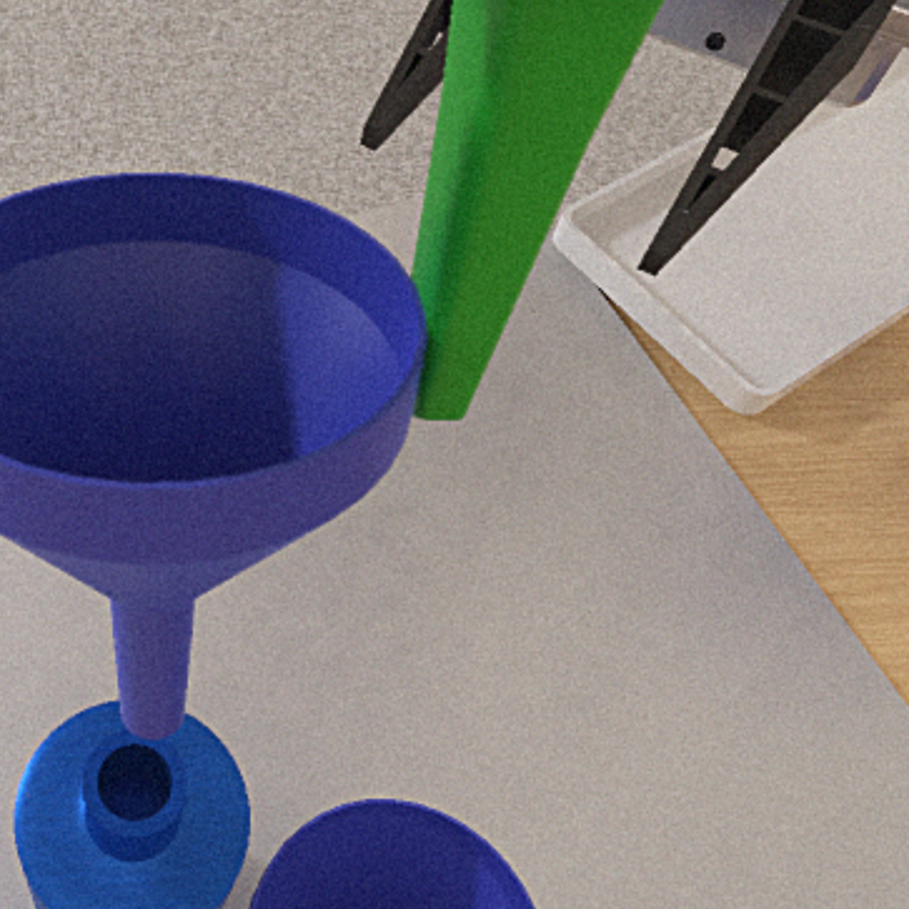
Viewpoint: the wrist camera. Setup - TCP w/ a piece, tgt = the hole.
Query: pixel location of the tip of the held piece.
(152, 712)

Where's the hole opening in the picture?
(134, 781)

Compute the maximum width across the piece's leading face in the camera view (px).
64 px

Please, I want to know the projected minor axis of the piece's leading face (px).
54 px

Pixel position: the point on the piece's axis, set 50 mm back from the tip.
(152, 472)

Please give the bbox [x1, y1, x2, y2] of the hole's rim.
[97, 744, 172, 821]

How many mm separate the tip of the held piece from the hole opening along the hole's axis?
Unclear when looking along the axis: roughly 20 to 43 mm. A side view would settle it.

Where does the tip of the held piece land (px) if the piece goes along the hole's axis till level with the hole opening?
(146, 779)

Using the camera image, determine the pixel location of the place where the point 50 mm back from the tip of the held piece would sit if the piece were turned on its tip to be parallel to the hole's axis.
(165, 576)

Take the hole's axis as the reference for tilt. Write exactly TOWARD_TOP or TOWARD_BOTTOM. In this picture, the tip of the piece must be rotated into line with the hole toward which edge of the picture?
TOWARD_TOP

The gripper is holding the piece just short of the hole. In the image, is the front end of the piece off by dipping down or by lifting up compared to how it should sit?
down

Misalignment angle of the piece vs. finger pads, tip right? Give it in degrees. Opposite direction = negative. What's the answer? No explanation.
0

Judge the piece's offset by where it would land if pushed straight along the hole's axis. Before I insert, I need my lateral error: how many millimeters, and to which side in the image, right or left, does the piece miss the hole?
2.1 mm, right

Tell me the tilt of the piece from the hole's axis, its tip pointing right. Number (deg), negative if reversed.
2

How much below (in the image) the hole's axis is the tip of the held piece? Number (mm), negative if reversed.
-0.4
